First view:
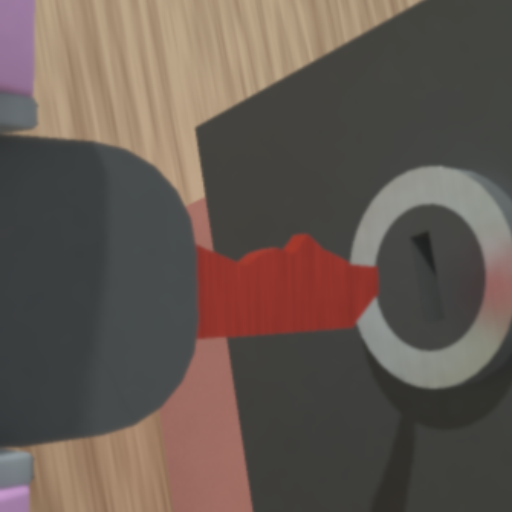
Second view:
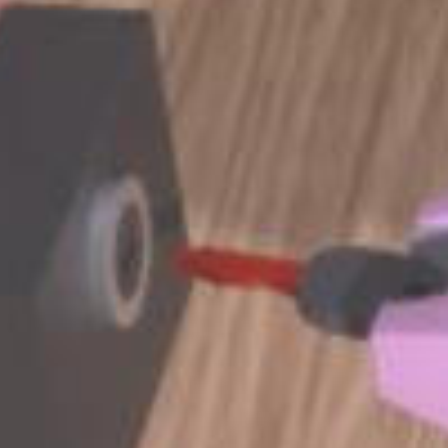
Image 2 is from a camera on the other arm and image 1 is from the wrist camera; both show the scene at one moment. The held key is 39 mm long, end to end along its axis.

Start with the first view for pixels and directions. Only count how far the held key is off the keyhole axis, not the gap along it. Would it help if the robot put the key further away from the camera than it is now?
No

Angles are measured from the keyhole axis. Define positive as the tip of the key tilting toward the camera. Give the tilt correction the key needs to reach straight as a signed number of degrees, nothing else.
-6

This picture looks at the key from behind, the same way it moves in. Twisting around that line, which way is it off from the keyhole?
Clockwise.

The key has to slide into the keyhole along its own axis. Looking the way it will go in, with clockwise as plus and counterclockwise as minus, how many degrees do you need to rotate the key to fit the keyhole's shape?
-13°

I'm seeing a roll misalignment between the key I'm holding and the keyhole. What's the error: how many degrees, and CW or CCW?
13° CW
